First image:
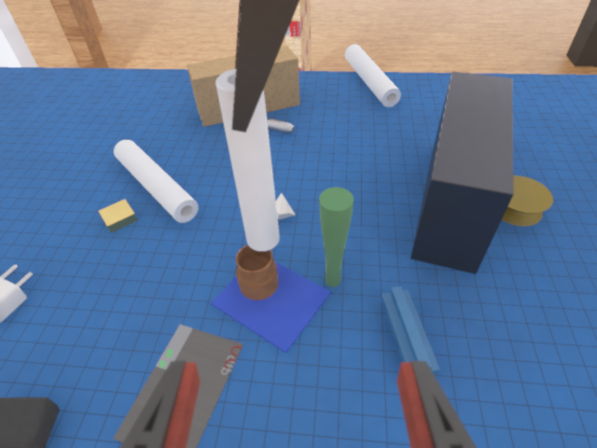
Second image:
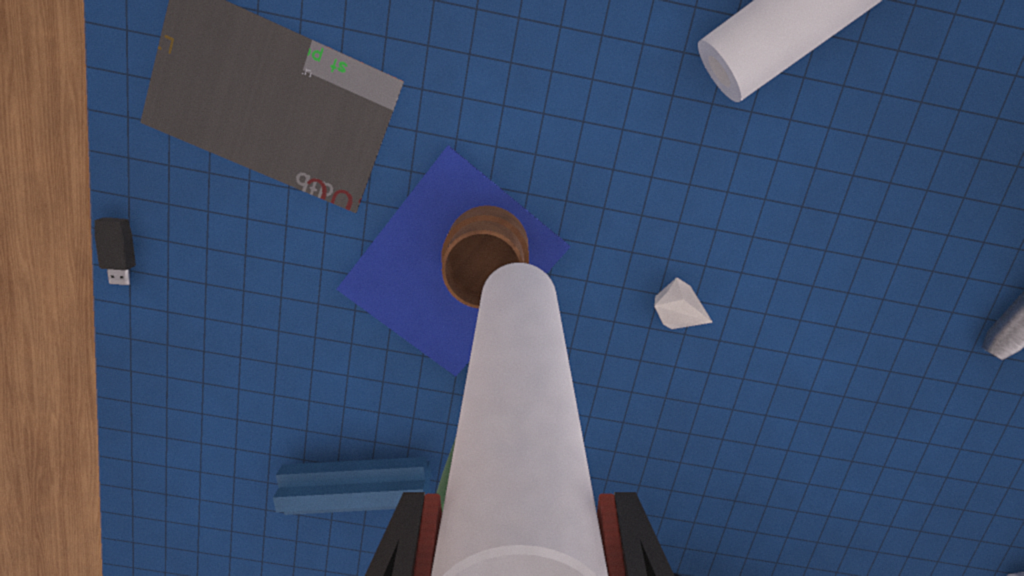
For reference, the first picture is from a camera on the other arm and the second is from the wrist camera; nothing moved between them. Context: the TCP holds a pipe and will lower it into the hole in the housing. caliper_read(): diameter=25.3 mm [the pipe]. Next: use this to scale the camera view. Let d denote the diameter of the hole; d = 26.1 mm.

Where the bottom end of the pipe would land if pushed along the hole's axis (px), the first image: (264, 243)
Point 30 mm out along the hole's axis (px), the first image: (249, 231)
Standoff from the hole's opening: 7 mm
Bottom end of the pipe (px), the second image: (518, 298)
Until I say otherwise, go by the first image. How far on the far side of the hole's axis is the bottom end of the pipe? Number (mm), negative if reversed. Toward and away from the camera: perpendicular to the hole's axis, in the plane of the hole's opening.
12
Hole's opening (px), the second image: (482, 270)
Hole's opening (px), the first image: (254, 257)
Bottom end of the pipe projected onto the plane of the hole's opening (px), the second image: (518, 292)
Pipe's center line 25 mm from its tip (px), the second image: (519, 326)
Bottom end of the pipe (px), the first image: (263, 238)
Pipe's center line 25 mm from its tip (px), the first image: (259, 216)
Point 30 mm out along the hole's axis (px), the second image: (477, 299)
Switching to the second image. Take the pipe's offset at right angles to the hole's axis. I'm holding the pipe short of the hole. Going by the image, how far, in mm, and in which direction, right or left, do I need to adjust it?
13 mm, left
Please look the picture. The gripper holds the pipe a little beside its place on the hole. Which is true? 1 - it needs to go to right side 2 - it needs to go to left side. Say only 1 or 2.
2
